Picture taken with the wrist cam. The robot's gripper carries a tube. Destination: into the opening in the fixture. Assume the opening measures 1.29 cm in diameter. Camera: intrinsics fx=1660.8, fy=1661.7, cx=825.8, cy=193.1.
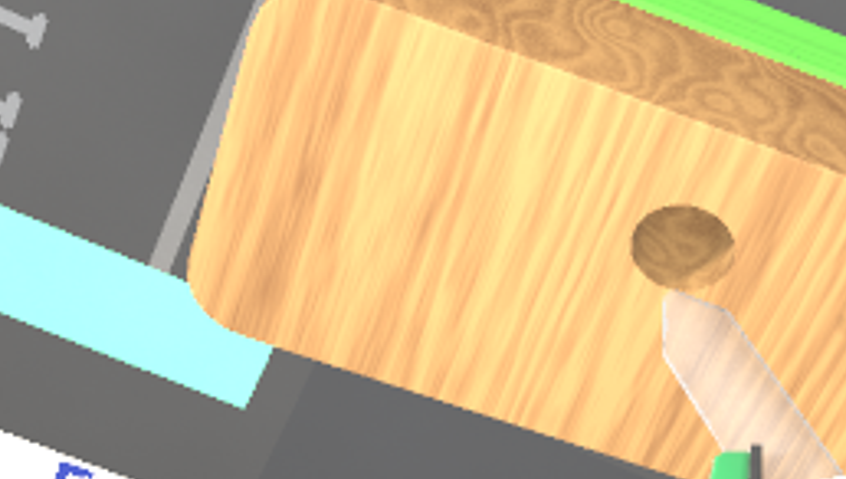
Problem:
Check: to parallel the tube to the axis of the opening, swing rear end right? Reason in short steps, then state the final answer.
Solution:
Leading end at (672, 298)
30 mm back along its center line: (781, 461)
If it were straight, that would be at (645, 471)
The difference has a component of 133.9 px right
At about 9.69 px/mm, that's 133.9 / 9.69 = 13.8 mm
Its rear end leans asin(13.8 / 30) = 27° that way, so its leading end points left
Final answer: no

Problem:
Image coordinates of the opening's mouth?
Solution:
(683, 248)

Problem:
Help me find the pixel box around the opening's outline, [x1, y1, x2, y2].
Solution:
[630, 204, 735, 291]

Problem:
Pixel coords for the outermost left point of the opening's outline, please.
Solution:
(631, 240)

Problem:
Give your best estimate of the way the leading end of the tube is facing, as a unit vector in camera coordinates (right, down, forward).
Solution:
[-0.45, -0.52, 0.73]

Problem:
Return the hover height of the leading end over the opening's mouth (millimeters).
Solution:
10.4

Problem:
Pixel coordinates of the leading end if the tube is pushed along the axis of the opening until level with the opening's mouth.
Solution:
(679, 247)
